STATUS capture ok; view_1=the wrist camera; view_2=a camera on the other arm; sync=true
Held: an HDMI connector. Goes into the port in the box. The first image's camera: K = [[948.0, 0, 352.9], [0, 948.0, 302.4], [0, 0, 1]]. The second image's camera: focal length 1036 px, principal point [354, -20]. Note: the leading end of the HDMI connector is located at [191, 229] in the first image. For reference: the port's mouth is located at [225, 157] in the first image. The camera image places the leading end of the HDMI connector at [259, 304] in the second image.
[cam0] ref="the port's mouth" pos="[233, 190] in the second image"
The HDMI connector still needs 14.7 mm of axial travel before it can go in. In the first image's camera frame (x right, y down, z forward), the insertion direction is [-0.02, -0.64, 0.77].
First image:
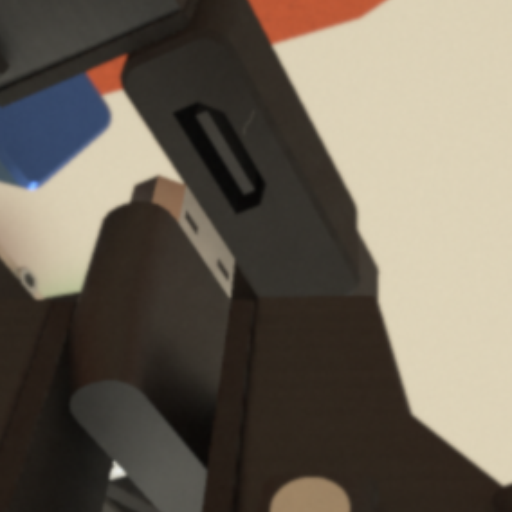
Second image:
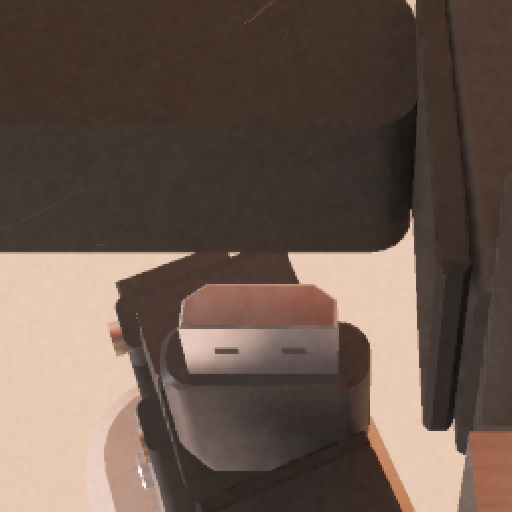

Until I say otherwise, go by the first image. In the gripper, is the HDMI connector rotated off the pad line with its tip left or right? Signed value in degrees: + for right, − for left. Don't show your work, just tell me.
-1

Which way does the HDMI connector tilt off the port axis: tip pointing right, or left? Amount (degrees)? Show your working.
Tip at [191, 229]
30 mm back along its center line: [152, 455]
If it were straight, that would be at [148, 457]
The difference has a component of 3.6 px right
At about 13.41 px/mm, that's 3.6 / 13.41 = 0.3 mm
Its tail end leans asin(0.3 / 30) = 1° that way, so its tip points left
=> Left, 1°
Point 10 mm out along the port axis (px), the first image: [217, 206]
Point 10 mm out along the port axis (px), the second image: [242, 257]
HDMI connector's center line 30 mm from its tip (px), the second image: [276, 444]
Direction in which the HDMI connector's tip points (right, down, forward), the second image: [0.00, -0.73, -0.69]
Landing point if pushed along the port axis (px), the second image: [247, 208]
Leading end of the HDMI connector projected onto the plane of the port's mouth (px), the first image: [206, 154]

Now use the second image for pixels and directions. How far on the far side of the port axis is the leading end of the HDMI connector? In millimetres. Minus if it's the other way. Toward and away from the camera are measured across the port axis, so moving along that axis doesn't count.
-2.0

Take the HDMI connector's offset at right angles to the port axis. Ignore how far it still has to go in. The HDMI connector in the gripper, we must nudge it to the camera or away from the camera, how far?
Away from the camera, 2.0 mm.
